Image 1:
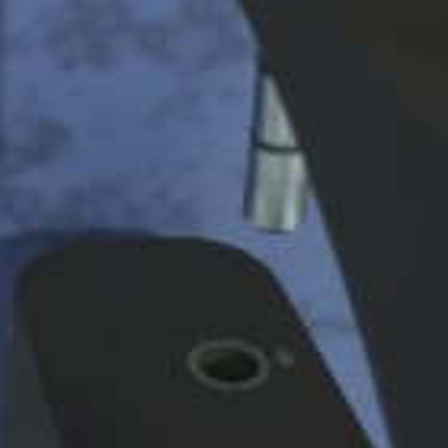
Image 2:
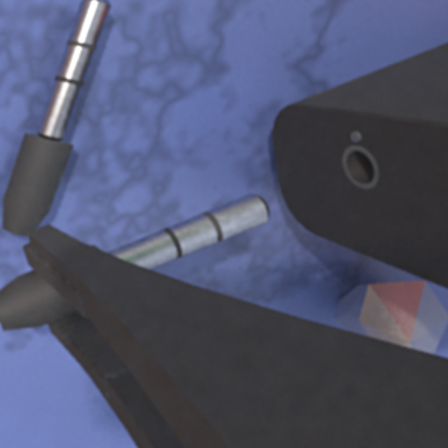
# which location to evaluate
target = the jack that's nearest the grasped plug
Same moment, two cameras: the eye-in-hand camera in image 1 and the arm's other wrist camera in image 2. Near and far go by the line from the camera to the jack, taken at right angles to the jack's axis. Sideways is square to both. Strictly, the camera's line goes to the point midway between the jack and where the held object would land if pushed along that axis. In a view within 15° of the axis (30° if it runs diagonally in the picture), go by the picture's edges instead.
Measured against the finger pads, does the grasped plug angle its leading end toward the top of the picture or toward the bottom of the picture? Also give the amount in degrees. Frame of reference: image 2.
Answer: up, 3°
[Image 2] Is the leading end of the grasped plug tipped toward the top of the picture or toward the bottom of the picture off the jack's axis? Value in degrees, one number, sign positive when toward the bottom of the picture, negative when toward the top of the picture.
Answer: -2
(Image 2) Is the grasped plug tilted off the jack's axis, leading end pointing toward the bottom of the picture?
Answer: no
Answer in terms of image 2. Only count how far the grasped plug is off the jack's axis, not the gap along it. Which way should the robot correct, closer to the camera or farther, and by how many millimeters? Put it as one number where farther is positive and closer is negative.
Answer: +3 mm
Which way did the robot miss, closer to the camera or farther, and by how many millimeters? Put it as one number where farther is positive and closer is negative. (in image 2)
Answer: -3 mm
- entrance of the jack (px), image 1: (228, 364)
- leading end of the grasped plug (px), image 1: (273, 221)
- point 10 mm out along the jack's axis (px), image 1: (243, 285)
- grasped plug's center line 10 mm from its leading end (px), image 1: (283, 129)
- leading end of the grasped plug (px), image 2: (261, 206)
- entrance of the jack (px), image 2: (360, 167)
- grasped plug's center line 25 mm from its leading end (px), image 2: (129, 260)
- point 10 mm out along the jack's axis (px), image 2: (303, 187)
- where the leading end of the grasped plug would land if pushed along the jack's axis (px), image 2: (372, 166)
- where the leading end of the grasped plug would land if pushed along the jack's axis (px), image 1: (243, 380)
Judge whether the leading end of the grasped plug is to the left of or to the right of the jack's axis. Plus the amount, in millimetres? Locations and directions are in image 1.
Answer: right, 2 mm
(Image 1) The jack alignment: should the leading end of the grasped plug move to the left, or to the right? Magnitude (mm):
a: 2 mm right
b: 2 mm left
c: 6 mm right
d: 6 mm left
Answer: b
